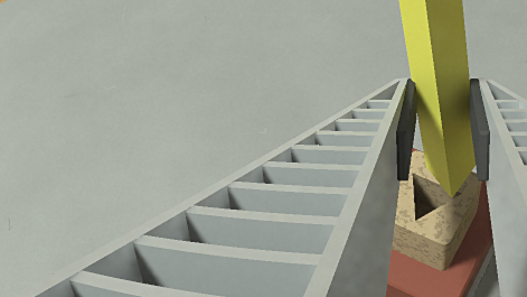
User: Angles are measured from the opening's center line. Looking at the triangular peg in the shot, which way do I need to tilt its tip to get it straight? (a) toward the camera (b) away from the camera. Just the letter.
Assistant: b
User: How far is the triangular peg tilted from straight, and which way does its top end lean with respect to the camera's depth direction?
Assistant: 11 degrees, top end away from the camera
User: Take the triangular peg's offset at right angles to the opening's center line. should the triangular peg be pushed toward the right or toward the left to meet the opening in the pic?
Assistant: toward the left
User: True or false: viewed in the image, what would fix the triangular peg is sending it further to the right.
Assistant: False
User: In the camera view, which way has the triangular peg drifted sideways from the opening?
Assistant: To the right
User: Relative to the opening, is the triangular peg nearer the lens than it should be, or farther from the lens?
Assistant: Farther
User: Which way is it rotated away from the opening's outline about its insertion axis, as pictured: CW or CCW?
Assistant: CCW
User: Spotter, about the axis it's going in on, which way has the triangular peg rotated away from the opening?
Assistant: Counterclockwise
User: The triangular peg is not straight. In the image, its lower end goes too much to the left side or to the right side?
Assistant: right
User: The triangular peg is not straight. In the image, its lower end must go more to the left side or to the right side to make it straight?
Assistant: left
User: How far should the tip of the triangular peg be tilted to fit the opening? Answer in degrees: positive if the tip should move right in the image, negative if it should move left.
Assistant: -7°
